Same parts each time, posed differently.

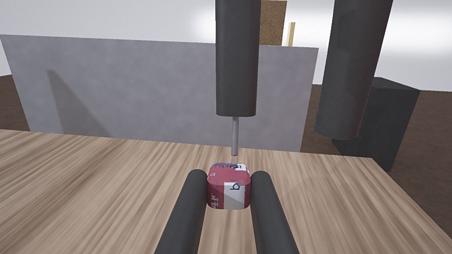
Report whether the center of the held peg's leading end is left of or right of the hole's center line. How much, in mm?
0.0 mm

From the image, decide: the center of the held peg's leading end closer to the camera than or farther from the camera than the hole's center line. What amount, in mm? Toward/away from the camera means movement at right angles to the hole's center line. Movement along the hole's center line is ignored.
Farther, 2.4 mm

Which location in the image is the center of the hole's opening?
(234, 166)

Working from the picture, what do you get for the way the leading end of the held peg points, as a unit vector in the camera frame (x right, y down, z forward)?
[-0.04, 1.00, -0.06]

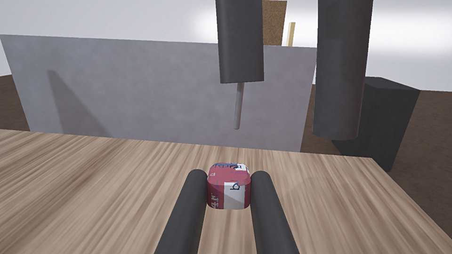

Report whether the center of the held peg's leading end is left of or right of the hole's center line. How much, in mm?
Right, 0.7 mm

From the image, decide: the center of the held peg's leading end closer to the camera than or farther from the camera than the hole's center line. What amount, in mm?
Farther, 4.7 mm

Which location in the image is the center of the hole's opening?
(234, 166)

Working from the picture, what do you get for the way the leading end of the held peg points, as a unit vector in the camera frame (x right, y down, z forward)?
[-0.09, 0.96, 0.28]

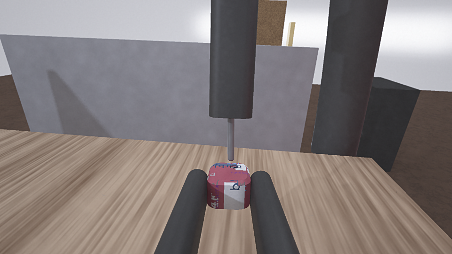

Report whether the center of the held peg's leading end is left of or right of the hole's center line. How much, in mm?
Left, 2.1 mm

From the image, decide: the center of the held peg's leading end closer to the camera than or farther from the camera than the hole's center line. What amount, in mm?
Closer, 0.7 mm

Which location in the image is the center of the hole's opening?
(234, 166)

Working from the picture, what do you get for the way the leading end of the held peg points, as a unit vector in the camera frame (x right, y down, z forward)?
[0.00, 0.98, 0.18]

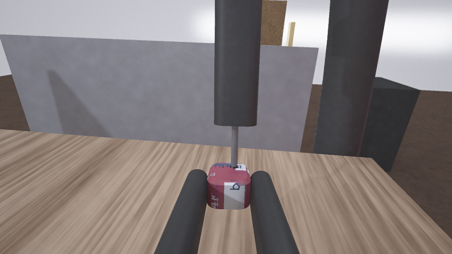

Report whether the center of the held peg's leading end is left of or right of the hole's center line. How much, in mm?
0.0 mm

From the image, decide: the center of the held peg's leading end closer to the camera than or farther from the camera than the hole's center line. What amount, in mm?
0.0 mm

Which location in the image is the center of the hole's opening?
(234, 166)

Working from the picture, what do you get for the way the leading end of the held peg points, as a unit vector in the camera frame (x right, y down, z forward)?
[-0.02, 0.98, 0.19]

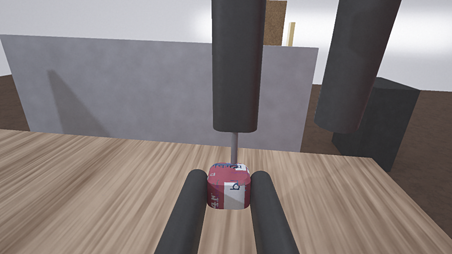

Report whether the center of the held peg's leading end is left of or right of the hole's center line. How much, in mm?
Left, 0.2 mm

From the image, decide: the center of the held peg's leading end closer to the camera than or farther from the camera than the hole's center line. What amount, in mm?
Farther, 1.8 mm

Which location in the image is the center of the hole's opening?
(234, 166)

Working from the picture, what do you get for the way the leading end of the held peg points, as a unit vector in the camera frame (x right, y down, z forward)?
[-0.01, 0.92, 0.40]

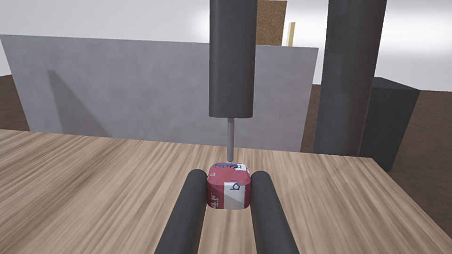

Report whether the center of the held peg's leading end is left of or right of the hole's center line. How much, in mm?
Left, 2.5 mm

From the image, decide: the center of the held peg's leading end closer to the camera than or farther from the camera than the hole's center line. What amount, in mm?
Closer, 2.7 mm

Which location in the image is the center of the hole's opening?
(234, 166)

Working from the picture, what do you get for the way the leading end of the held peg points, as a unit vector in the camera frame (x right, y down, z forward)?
[-0.02, 0.98, 0.18]

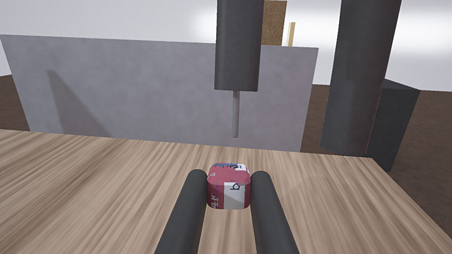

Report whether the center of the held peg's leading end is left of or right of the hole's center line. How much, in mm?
Right, 0.1 mm

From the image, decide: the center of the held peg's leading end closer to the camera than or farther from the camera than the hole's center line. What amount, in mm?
Farther, 1.1 mm

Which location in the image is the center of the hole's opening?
(234, 166)

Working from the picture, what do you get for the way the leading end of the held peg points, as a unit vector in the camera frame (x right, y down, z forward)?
[-0.02, 0.98, 0.19]
